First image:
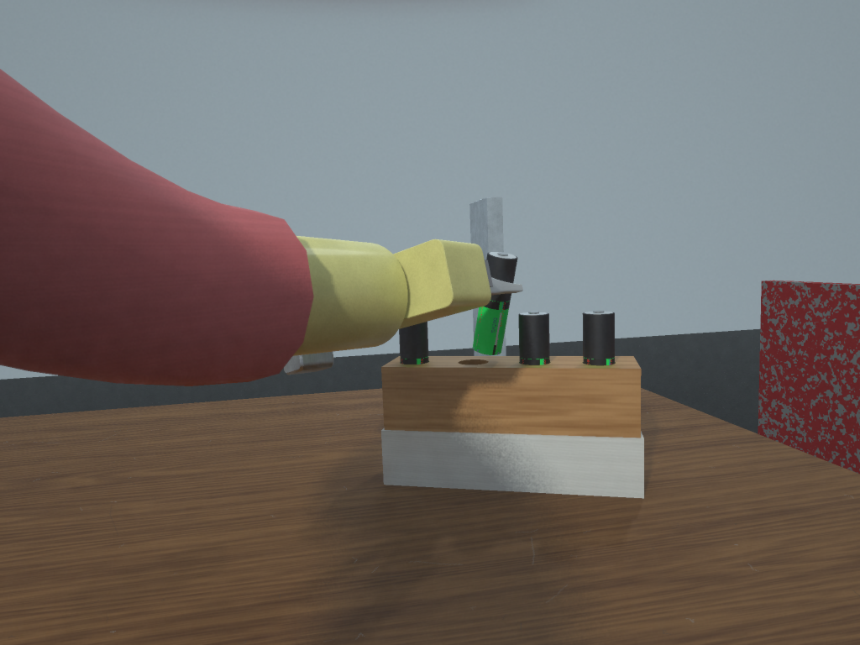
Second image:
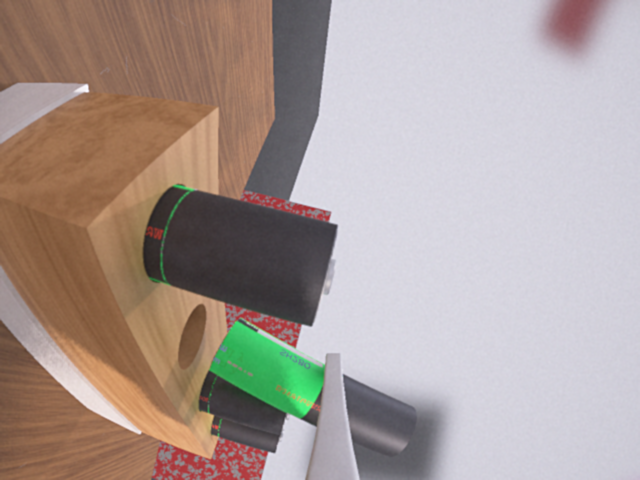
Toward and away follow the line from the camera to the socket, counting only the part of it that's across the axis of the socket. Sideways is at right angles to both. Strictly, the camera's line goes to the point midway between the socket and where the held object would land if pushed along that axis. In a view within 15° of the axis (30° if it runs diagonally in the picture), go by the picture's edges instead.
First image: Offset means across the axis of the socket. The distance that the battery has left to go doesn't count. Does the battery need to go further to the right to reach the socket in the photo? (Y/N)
N
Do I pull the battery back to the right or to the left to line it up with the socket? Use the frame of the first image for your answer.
left
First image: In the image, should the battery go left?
Yes
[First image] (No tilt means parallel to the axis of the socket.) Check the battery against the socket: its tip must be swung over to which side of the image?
Right
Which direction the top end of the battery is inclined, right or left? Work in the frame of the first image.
It is inclined to the right.
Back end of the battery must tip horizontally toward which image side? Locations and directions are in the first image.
Left
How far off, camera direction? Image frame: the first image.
4.3 mm too far from the camera.
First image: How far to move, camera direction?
4.3 mm toward the camera.
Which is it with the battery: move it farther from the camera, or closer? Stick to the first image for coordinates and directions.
Move it closer to the camera, 4.3 mm.
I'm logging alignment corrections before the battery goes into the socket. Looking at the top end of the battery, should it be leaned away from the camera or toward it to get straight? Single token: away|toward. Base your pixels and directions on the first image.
away
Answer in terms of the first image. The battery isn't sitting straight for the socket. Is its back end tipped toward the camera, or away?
Toward
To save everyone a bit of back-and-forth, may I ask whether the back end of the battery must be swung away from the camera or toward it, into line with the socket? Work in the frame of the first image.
Away
